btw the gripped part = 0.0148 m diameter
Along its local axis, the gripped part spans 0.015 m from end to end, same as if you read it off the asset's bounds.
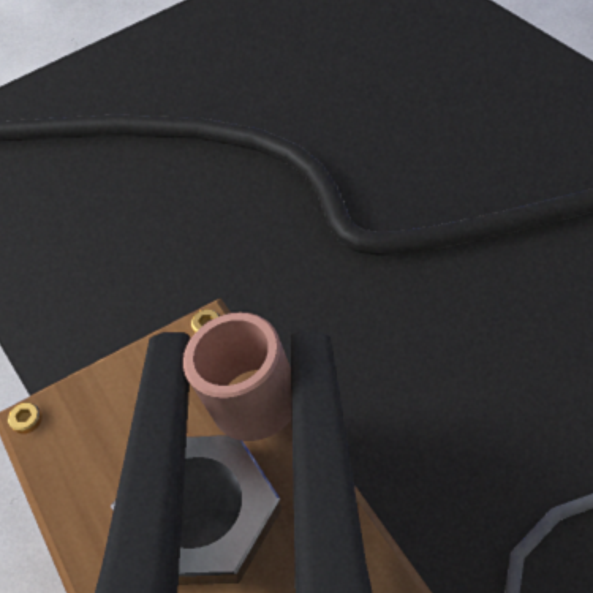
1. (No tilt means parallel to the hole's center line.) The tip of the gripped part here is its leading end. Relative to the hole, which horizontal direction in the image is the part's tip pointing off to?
Right
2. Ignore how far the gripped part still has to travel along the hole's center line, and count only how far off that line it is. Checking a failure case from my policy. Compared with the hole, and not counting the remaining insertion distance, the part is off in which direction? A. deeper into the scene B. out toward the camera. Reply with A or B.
A
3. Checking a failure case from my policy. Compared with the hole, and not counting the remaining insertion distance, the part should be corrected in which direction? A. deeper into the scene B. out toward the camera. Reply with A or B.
B
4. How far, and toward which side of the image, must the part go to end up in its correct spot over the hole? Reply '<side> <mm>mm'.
left 14.0mm
